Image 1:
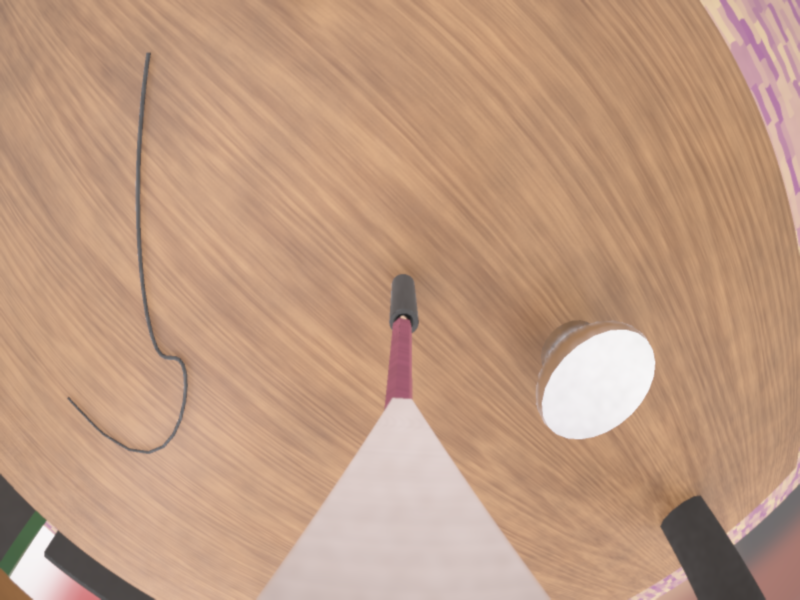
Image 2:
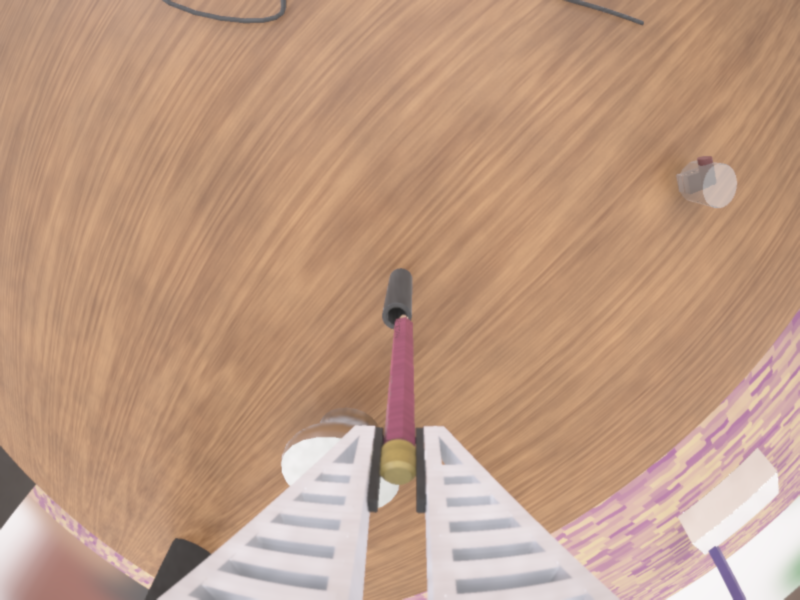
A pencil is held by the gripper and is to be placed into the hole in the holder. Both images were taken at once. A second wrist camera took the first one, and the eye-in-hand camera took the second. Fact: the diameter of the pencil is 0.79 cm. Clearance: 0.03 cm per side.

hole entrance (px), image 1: (404, 322)
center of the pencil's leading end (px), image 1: (402, 316)
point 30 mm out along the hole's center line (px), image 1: (404, 357)
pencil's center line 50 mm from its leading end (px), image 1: (399, 380)
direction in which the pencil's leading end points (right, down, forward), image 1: [0.01, -0.35, 0.94]
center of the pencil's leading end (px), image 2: (403, 315)
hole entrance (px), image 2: (396, 316)
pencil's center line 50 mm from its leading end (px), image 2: (401, 379)
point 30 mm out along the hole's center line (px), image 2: (393, 351)
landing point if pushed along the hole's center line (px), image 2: (403, 315)
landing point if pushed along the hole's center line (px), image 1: (402, 316)
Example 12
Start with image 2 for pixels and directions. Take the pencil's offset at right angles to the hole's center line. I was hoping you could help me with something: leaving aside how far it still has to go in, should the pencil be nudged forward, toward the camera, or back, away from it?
back
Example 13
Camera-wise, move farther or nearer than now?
Farther
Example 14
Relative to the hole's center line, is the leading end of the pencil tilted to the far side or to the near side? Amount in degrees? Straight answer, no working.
far side, 1 degree
